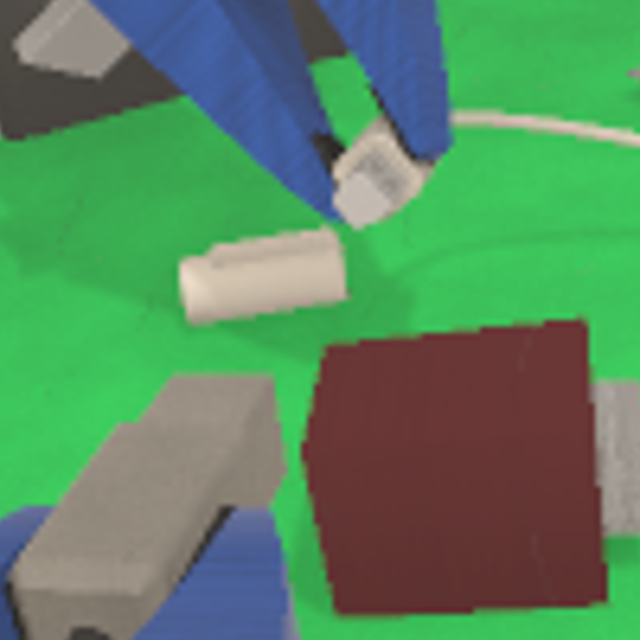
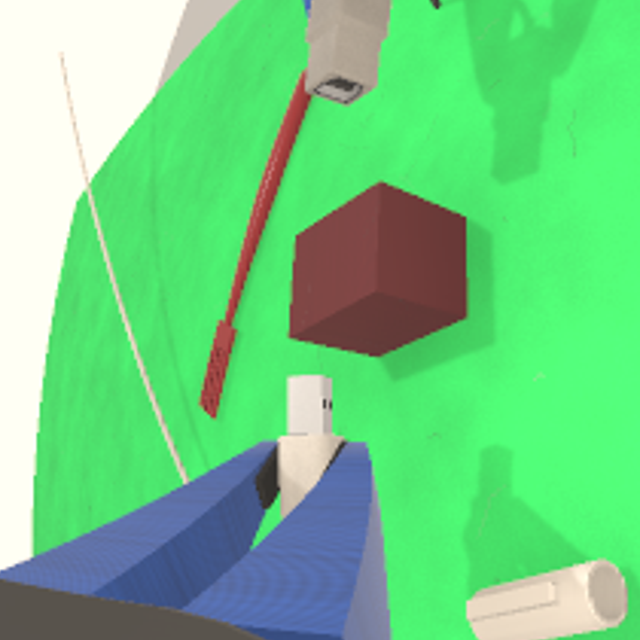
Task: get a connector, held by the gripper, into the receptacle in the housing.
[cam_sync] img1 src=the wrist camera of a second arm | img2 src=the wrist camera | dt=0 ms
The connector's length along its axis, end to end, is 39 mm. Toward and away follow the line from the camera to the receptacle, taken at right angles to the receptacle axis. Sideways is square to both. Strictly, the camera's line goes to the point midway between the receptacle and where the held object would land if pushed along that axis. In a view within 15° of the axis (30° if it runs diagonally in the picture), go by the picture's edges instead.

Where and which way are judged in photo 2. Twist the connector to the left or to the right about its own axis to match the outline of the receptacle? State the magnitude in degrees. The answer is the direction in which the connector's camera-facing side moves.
Left, 38 deg
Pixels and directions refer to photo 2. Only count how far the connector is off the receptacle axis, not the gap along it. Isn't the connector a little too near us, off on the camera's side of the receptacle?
Yes
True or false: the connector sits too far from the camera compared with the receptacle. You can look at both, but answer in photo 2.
False
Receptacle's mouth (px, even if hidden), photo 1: [229, 424]
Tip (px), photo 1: [359, 202]
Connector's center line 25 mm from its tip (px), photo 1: [393, 155]
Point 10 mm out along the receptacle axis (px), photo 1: [254, 385]
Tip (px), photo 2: [311, 377]
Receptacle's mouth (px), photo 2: [340, 89]
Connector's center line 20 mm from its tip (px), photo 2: [313, 475]
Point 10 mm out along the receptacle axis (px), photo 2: [336, 127]
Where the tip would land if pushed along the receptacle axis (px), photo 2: [327, 85]
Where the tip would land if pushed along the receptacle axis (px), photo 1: [225, 396]
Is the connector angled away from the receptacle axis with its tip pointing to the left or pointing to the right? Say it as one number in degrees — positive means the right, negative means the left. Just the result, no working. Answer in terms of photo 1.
0
